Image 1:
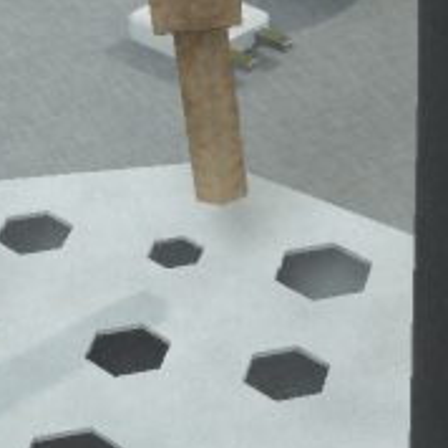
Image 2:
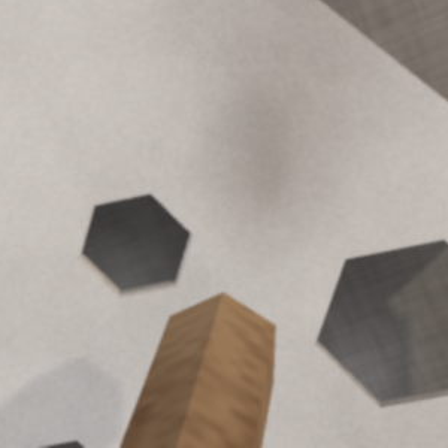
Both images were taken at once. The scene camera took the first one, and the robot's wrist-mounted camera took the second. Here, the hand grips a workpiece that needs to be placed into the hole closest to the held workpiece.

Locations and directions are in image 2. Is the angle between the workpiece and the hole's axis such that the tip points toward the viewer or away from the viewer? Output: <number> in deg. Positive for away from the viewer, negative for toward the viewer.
2
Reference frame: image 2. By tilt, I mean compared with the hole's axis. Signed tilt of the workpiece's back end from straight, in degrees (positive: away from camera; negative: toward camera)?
-2°
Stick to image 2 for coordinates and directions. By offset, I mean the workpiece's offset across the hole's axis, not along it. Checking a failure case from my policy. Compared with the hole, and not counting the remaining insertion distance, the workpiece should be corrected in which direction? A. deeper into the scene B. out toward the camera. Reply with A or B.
B
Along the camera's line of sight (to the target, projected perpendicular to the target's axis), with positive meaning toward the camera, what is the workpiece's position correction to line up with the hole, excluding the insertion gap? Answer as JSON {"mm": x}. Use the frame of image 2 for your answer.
{"mm": 3.1}
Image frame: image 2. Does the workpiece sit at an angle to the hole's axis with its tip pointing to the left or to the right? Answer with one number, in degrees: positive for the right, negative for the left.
6
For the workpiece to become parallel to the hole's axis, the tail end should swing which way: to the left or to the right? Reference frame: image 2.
Right
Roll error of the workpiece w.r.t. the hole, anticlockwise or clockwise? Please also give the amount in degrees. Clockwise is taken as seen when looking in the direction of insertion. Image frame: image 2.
Anticlockwise, 15°
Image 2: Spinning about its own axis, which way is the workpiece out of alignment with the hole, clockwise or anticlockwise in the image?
It's out anticlockwise.
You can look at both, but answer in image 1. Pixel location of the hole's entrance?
(175, 251)
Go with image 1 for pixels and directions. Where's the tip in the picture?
(221, 190)
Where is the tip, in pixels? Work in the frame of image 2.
(221, 348)
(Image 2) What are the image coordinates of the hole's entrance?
(135, 245)
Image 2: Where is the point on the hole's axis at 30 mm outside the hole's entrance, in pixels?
(117, 330)
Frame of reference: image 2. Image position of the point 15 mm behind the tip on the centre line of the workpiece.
(208, 396)
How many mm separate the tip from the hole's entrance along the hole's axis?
25.1 mm
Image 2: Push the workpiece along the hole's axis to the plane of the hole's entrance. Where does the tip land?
(225, 275)
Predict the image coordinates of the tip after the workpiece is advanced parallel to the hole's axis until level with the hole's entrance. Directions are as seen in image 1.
(223, 258)
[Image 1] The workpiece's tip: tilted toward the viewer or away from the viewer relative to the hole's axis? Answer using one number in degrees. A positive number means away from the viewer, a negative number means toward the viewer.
-2
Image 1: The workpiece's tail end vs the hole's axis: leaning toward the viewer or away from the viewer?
Away
